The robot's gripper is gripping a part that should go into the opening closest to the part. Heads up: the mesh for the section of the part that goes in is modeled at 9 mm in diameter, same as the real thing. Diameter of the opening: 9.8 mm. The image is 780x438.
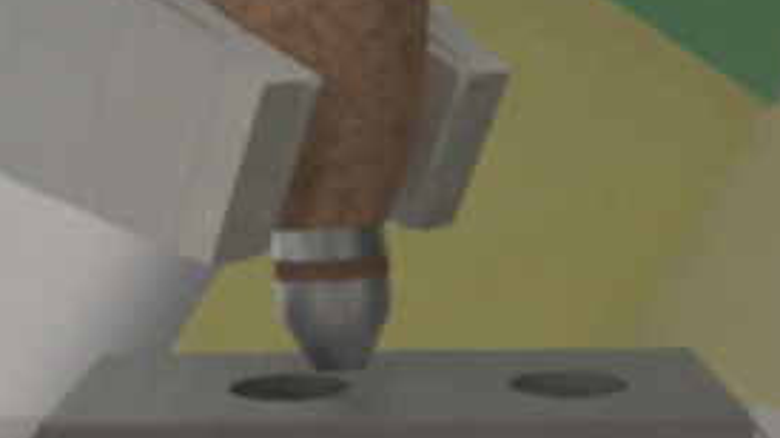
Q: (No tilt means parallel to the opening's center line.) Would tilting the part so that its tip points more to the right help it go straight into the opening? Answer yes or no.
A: no
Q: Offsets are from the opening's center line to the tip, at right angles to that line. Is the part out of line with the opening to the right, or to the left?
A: right
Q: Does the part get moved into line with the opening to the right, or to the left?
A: left
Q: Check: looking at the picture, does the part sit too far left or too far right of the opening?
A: Too far right
